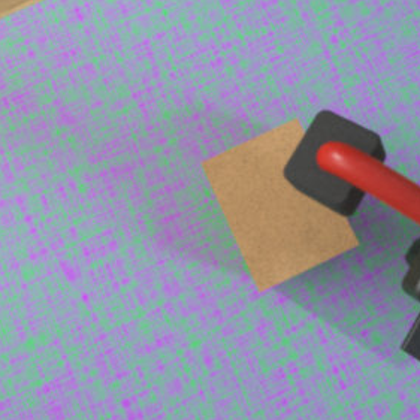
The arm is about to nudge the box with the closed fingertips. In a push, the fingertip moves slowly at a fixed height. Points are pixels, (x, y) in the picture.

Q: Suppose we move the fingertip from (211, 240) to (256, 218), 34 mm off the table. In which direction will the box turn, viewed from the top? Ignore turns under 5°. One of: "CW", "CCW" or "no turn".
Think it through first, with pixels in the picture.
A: In the picture, it goes mostly right.
The center of mass is at (278, 205).
The push's line passes through the center of mass.
Pushing right, through the center of mass, slides it with almost no turn.
Answer: no turn
